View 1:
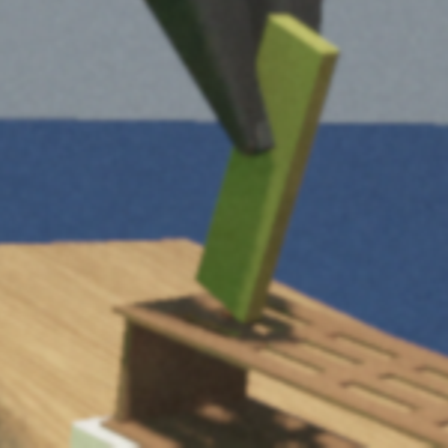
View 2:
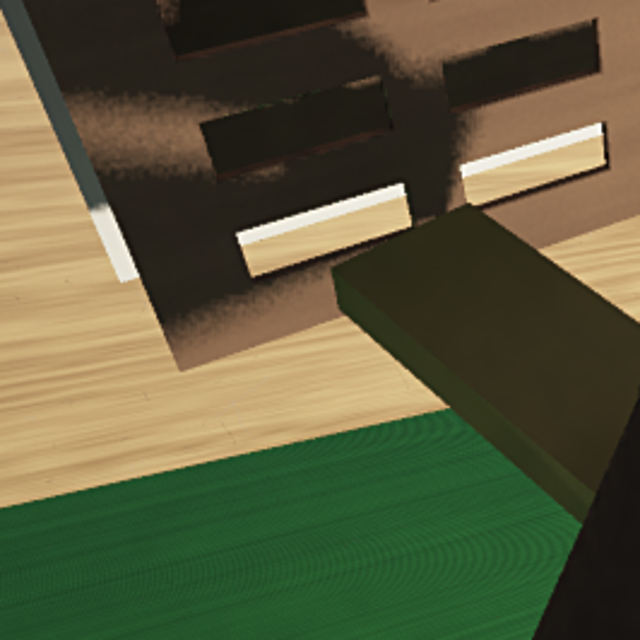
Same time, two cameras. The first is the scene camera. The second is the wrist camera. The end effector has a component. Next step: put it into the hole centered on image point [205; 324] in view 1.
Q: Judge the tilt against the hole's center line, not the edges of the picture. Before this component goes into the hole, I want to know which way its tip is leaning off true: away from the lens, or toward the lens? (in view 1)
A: Away from the lens

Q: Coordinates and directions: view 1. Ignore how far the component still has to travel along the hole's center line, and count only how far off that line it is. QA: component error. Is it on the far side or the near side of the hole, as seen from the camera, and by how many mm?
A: Near side, 5.0 mm

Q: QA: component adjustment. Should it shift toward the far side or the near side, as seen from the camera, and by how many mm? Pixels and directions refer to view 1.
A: Far side, 5.0 mm

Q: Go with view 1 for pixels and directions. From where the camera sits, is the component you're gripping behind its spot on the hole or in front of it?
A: In front

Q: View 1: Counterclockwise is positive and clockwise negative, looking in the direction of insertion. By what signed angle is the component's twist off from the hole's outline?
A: -3°

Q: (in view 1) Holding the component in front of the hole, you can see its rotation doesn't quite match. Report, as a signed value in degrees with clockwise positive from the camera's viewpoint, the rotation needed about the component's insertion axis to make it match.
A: -3 degrees

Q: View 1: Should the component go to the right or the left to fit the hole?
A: It should go to the left.

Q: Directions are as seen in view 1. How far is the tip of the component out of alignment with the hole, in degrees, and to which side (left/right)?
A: 9 degrees, left

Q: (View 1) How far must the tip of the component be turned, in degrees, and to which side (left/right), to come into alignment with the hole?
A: 9 degrees, right
